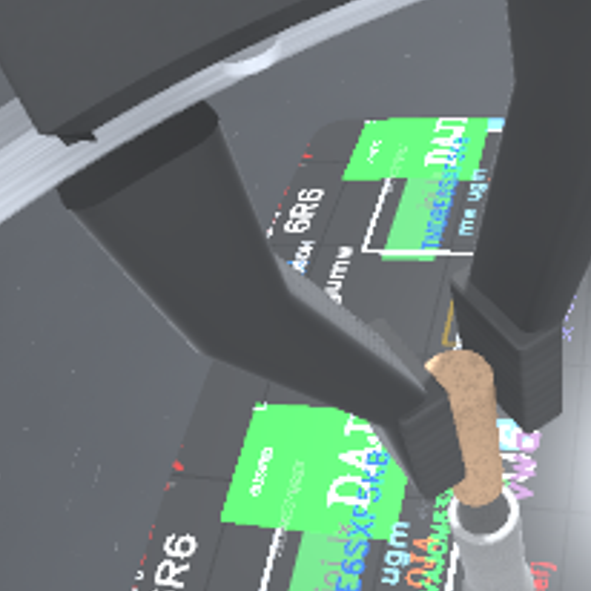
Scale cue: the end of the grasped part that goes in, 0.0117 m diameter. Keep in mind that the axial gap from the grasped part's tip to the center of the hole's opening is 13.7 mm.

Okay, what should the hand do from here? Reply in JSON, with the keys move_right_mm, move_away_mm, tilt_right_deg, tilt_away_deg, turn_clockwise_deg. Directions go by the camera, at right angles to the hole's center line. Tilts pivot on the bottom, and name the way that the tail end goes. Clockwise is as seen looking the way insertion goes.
{"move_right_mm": 0.0, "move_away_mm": 0.0, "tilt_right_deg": 0, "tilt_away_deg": 0, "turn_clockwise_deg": 0}
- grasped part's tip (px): (477, 481)
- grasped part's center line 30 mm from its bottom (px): (459, 399)
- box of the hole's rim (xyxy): [456, 486, 510, 535]
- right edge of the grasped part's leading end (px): (503, 476)
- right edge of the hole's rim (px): (509, 505)
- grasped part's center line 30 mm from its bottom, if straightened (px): (460, 399)
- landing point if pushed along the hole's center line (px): (483, 510)
